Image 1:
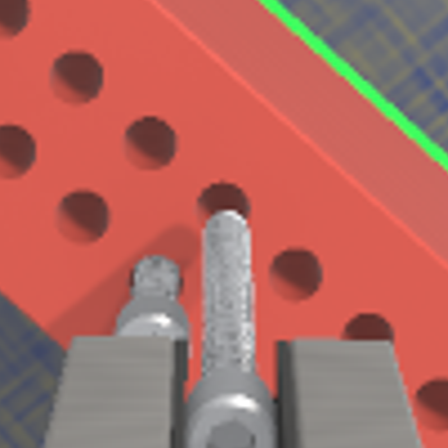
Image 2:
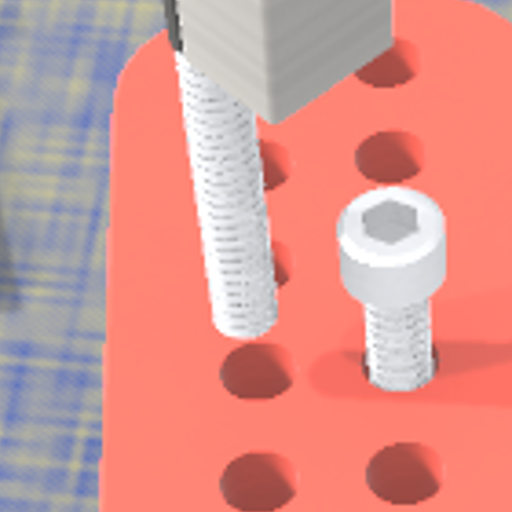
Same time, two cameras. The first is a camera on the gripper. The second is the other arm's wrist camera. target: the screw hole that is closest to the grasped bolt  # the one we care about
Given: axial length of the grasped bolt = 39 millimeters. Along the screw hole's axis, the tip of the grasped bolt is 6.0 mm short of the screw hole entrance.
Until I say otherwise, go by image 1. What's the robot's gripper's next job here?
It's lined up and straight, so slide it straight in.
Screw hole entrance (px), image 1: (222, 209)
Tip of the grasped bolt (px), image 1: (226, 232)
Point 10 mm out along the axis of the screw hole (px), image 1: (223, 251)
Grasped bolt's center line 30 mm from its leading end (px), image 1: (229, 386)
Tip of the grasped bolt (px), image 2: (246, 316)
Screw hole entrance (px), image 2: (258, 371)
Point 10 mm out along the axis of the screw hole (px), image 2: (246, 281)
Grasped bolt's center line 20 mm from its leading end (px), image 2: (220, 121)
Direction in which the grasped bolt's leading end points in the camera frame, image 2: [0.10, 0.56, 0.82]
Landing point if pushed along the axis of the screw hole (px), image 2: (253, 369)
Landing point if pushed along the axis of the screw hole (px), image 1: (226, 208)
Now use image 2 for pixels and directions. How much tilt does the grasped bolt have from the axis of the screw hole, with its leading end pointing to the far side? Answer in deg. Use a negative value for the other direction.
0
